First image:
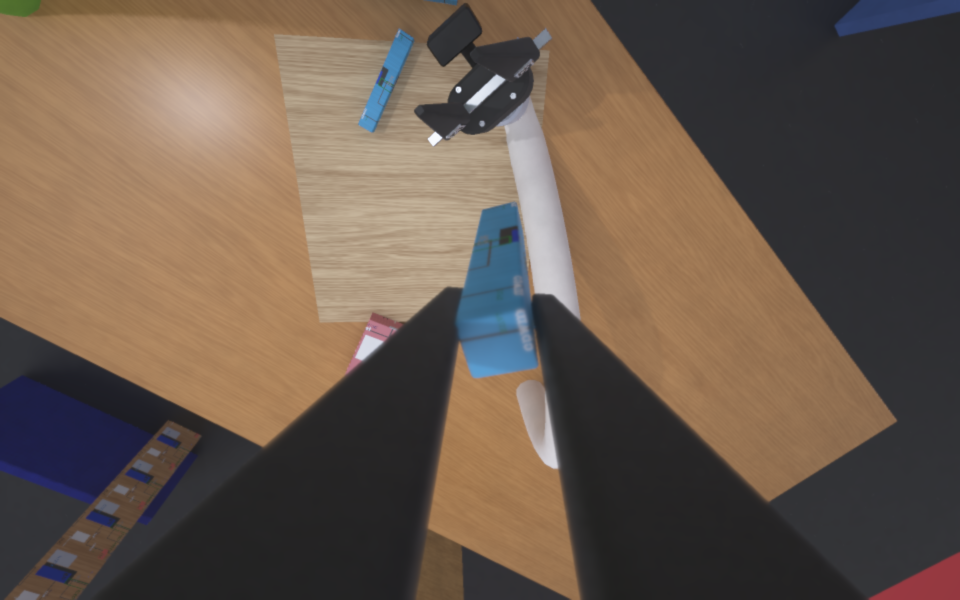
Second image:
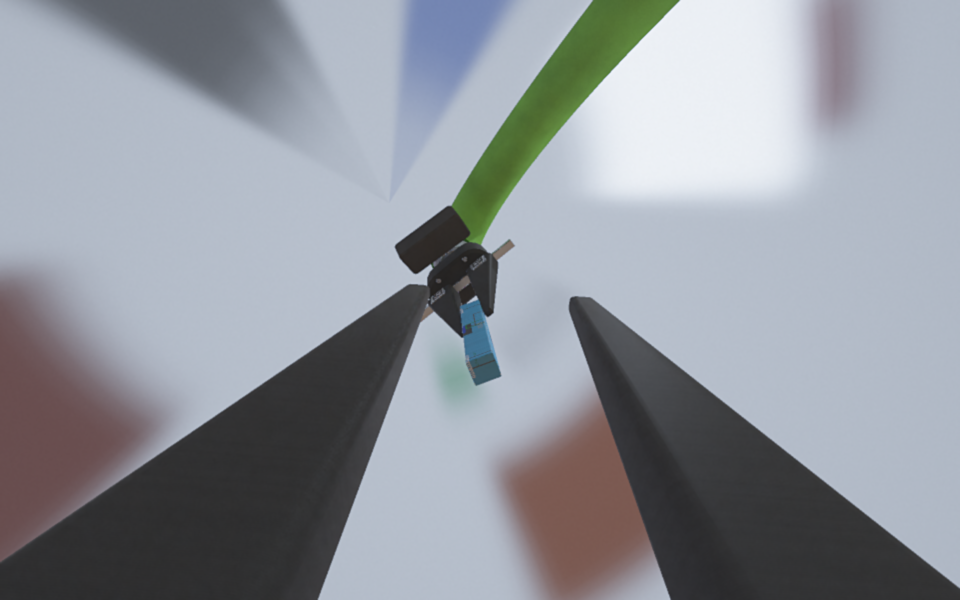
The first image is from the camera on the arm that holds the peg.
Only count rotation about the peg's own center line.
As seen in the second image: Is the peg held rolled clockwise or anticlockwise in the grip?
Clockwise
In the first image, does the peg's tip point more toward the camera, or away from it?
Away
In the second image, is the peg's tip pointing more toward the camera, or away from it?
Toward
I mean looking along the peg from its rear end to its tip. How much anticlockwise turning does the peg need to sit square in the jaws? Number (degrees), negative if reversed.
-18
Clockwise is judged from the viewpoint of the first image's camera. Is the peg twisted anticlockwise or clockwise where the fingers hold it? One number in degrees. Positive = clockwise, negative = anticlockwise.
-18
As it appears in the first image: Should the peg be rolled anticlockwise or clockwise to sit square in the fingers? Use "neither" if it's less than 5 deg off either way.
Clockwise
